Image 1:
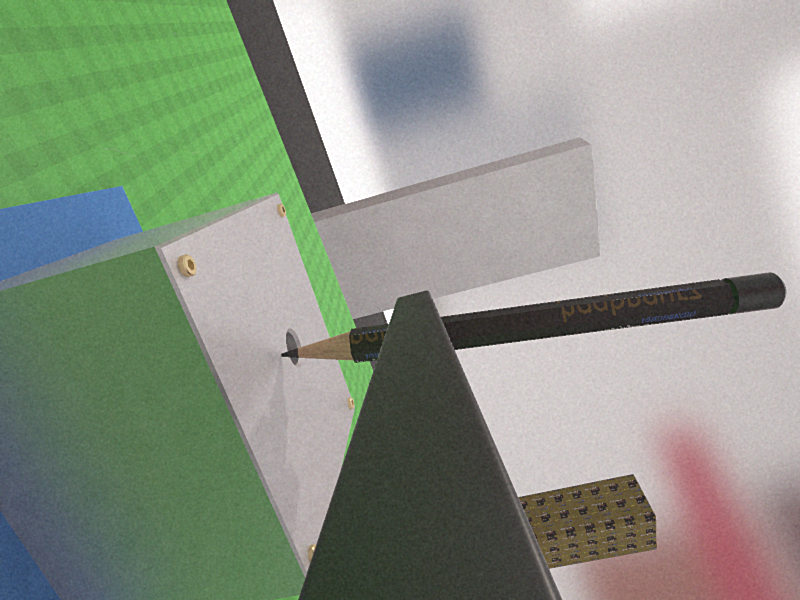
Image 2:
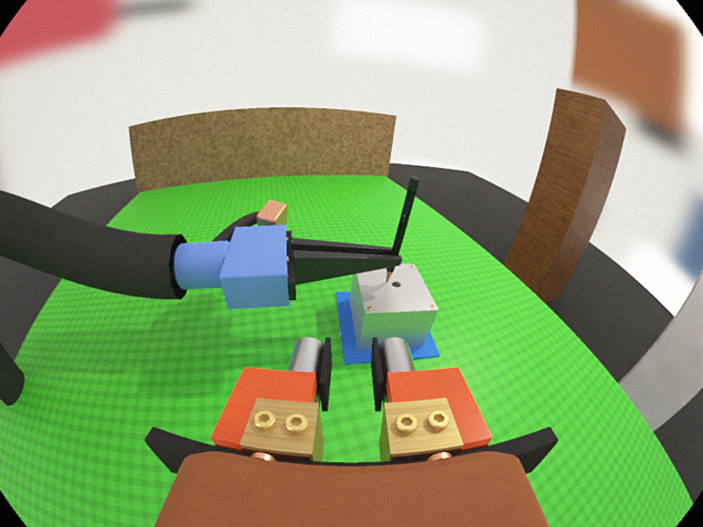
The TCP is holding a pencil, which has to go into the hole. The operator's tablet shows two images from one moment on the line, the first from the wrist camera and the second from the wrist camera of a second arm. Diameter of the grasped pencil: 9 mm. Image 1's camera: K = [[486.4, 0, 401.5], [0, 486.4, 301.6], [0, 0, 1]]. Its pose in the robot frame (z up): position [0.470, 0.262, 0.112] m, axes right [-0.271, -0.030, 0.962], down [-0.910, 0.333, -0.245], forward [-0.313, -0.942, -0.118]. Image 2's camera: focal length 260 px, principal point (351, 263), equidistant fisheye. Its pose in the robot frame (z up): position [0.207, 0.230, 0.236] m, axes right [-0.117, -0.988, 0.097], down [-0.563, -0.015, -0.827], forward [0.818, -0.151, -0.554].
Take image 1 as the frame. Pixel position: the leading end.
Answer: (281, 355)

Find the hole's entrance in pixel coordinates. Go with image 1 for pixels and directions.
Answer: (294, 347)

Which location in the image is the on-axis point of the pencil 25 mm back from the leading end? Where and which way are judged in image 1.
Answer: (375, 342)

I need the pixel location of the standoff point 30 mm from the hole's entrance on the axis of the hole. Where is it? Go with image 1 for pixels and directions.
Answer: (395, 322)

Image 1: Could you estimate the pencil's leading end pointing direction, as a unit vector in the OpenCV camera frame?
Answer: [-0.99, 0.14, 0.07]

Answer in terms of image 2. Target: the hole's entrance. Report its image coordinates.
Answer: (396, 284)

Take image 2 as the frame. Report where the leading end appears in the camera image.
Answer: (386, 282)

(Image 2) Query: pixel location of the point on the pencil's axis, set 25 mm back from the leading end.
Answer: (391, 265)

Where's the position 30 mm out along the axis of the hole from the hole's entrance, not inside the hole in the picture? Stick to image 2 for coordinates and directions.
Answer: (401, 261)

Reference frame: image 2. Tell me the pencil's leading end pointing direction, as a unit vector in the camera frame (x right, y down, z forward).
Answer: [-0.12, 0.75, 0.65]

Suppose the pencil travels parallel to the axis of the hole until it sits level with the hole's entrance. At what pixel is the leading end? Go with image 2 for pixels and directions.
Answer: (386, 282)

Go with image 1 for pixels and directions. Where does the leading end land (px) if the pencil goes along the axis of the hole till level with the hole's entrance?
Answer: (281, 355)

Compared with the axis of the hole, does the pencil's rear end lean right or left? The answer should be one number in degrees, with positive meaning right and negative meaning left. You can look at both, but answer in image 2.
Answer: +3

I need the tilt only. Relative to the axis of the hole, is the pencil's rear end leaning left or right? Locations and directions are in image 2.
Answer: Right

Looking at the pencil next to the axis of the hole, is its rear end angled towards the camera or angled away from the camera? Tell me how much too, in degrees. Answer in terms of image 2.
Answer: 6° towards

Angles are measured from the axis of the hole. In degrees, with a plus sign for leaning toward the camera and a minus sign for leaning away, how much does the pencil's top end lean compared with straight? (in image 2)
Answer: +6°
